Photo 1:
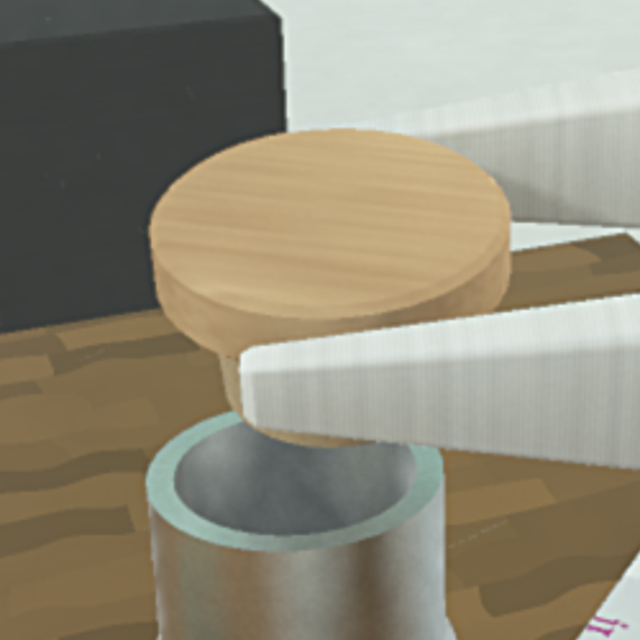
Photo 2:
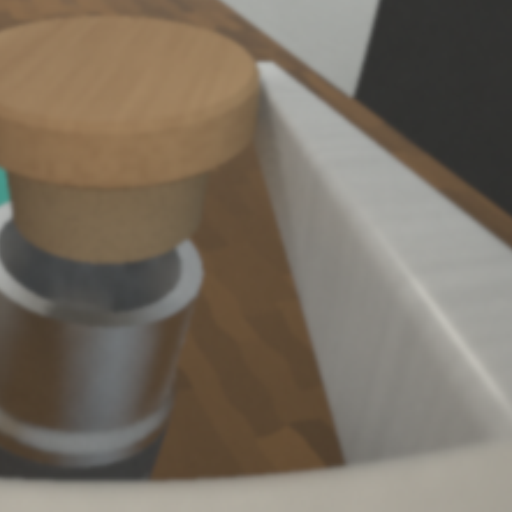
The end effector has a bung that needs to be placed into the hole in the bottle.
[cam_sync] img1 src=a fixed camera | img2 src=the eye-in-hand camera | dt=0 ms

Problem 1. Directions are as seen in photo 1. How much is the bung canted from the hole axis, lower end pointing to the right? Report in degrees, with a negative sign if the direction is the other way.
1

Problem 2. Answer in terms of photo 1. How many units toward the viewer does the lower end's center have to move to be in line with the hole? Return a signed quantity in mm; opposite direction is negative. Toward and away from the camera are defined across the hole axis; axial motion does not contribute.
1

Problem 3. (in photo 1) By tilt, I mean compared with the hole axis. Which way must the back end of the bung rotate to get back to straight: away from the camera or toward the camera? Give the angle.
Away from the camera, 9°
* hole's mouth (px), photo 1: (295, 470)
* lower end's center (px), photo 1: (339, 376)
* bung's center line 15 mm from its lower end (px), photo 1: (334, 273)
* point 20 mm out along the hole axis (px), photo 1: (288, 325)
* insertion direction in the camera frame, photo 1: [0.00, 0.92, 0.40]
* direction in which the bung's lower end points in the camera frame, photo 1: [0.00, 0.84, 0.54]
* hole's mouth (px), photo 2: (89, 252)
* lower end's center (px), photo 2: (106, 208)
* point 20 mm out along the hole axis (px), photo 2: (110, 146)
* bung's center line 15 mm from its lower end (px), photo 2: (107, 117)
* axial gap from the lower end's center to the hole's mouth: 13 mm
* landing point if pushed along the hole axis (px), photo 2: (93, 274)
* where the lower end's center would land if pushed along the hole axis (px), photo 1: (342, 465)
